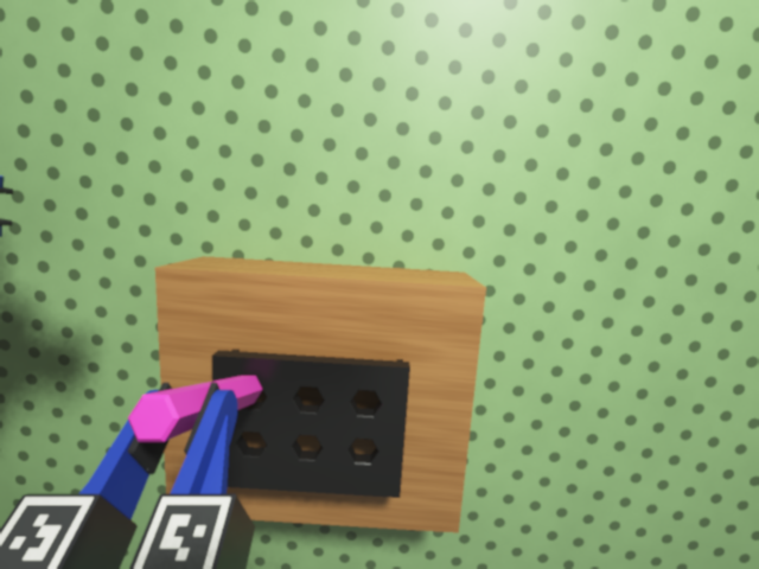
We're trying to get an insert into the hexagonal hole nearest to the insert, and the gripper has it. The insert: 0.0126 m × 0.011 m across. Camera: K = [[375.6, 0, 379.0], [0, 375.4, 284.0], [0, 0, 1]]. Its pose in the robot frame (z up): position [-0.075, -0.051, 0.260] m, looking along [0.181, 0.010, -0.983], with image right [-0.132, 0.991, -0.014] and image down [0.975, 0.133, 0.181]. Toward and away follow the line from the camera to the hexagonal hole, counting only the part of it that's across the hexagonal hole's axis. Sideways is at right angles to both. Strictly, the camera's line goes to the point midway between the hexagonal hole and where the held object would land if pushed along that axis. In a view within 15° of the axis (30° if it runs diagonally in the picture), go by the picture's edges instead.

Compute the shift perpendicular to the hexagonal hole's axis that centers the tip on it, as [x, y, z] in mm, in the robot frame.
[4.9, 0.6, 0.0]

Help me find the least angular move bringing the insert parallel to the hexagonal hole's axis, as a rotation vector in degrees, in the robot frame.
[-2, 20, 0]

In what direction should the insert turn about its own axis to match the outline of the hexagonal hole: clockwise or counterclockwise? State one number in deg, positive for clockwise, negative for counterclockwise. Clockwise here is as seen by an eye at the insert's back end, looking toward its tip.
3

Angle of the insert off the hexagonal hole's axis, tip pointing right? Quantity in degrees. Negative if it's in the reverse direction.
11

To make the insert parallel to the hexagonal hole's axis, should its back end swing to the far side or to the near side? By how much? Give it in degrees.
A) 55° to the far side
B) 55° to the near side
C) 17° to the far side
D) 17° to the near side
C

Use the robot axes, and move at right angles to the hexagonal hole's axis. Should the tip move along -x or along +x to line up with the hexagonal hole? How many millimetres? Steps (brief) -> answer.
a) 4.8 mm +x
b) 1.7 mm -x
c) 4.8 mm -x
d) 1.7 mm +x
Move right ≈ 2.9 mm, along [0.50, 0.87, 0.00]
Move to the far side ≈ 3.9 mm, along [0.87, -0.50, 0.00]
x: 2.9 × 0.5 + 3.9 × 0.87 = 4.8 mm
Answer: a

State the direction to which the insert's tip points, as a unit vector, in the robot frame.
[0.35, 0.03, -0.94]

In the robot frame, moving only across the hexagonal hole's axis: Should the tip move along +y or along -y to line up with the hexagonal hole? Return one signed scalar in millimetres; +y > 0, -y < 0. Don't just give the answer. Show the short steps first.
Move right ≈ 2.9 mm, along [0.50, 0.87, 0.00]
Move to the far side ≈ 3.9 mm, along [0.87, -0.50, 0.00]
y: 2.9 × 0.87 + 3.9 × -0.5 = 0.6 mm
Answer: 0.6

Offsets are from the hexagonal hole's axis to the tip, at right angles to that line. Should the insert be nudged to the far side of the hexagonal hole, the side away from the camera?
Yes

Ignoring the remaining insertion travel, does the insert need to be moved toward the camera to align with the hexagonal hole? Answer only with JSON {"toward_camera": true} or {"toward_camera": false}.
{"toward_camera": false}

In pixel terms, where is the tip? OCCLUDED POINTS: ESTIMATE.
[248, 389]

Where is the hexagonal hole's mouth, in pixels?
[251, 396]

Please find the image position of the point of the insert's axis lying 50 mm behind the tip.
[189, 406]

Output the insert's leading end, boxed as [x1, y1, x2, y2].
[236, 377, 260, 400]

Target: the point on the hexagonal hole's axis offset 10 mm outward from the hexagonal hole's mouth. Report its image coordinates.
[242, 408]

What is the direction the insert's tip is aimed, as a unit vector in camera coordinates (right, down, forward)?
[0.00, 0.17, 0.99]

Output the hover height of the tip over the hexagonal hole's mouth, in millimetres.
2.9 mm

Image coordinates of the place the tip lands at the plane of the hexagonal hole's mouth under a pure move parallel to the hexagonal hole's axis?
[250, 386]
